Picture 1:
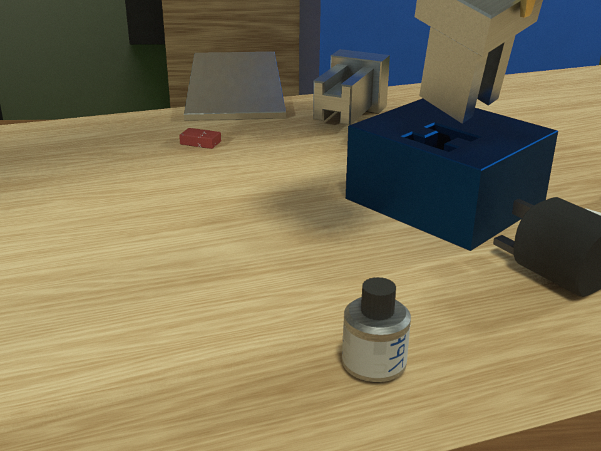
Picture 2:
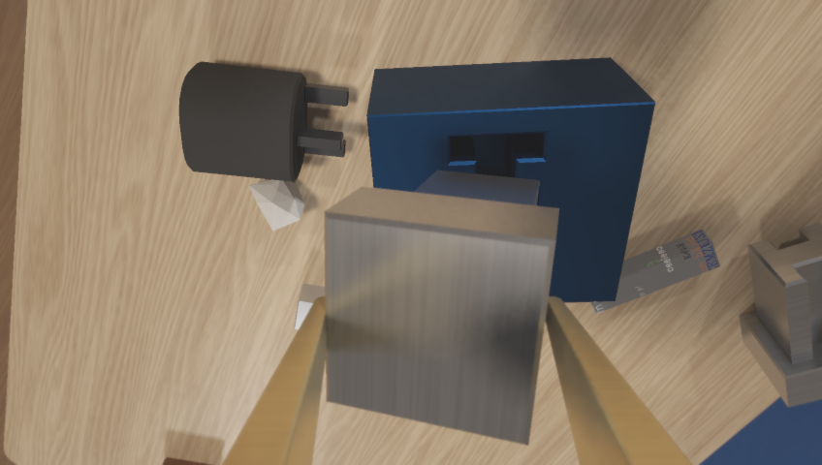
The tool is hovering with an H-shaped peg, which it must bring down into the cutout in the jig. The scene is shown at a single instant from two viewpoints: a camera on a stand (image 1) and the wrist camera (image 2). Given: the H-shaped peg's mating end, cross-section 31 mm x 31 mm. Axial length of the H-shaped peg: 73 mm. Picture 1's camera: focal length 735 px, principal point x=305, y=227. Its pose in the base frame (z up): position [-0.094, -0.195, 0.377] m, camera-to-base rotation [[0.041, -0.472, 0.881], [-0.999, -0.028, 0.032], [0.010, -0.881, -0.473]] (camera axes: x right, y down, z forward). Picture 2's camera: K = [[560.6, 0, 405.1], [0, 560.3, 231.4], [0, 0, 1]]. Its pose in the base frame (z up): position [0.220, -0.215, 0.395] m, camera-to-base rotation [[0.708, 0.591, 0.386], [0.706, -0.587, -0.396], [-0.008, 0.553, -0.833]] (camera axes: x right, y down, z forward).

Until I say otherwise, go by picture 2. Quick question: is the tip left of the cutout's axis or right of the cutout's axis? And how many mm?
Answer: Left, 7.2 mm
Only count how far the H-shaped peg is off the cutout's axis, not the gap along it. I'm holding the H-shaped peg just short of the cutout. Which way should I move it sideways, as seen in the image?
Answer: Right.
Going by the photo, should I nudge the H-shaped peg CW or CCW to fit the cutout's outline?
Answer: Nudge it 3° CCW.
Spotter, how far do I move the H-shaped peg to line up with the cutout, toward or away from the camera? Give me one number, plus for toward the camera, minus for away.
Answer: +1.5 mm
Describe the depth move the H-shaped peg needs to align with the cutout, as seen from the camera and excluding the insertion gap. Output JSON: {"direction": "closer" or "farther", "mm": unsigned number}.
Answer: {"direction": "closer", "mm": 1.5}
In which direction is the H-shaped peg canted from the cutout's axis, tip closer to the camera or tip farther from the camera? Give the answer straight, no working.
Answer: Farther
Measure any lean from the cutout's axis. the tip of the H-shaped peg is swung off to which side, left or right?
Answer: right
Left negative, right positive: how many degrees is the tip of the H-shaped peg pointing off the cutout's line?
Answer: 11°
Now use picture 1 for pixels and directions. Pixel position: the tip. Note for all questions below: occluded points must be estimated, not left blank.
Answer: x=458, y=98
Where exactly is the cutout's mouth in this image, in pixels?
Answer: x=441, y=136
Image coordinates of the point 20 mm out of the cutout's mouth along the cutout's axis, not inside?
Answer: x=444, y=103
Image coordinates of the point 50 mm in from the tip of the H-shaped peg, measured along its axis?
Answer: x=475, y=21
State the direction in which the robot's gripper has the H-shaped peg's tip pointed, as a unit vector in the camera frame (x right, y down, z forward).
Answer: [-0.01, 0.65, 0.76]
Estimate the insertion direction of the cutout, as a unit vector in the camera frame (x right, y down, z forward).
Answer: [-0.01, 0.88, 0.47]
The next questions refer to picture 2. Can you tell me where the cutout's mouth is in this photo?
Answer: x=496, y=178
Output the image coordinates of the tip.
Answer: x=483, y=222
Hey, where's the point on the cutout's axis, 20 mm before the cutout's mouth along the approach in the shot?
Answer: x=504, y=208
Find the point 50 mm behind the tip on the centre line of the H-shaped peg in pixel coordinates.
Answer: x=451, y=285
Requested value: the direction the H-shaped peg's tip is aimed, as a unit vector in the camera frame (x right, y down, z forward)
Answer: [0.28, -0.31, 0.91]
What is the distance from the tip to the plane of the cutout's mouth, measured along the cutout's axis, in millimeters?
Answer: 23.3 mm
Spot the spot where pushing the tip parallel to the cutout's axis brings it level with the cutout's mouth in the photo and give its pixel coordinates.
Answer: x=476, y=186
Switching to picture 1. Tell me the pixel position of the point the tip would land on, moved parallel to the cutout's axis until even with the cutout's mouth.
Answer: x=454, y=138
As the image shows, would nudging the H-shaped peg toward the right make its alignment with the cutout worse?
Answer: Yes
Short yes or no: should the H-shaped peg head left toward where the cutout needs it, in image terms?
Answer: Yes
